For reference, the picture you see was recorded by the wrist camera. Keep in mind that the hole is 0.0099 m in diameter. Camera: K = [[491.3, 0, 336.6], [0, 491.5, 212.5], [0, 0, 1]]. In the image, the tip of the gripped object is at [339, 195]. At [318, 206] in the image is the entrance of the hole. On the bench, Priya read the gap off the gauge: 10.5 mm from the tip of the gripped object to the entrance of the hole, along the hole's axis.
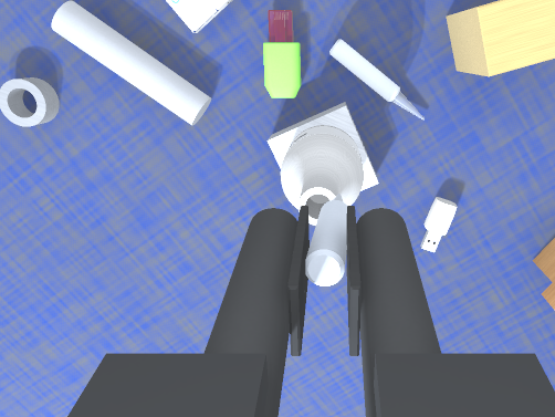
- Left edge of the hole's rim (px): [305, 206]
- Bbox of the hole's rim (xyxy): [305, 194, 331, 219]
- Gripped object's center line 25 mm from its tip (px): [334, 218]
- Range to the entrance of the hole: 18.3 cm
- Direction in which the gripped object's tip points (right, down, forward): [0.06, -0.31, 0.95]
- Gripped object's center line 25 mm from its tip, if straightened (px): [339, 219]
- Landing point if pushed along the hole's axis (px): [339, 187]
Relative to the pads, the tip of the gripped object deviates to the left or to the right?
Right
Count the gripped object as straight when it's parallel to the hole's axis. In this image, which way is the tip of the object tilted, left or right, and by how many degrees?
Right, 4 degrees
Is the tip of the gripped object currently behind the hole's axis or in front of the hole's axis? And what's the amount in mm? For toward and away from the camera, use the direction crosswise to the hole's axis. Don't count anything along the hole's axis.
7.9 mm in front
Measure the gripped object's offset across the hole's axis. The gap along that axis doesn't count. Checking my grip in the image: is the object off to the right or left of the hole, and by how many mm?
Right, 7.2 mm
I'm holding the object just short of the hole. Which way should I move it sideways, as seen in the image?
Left.
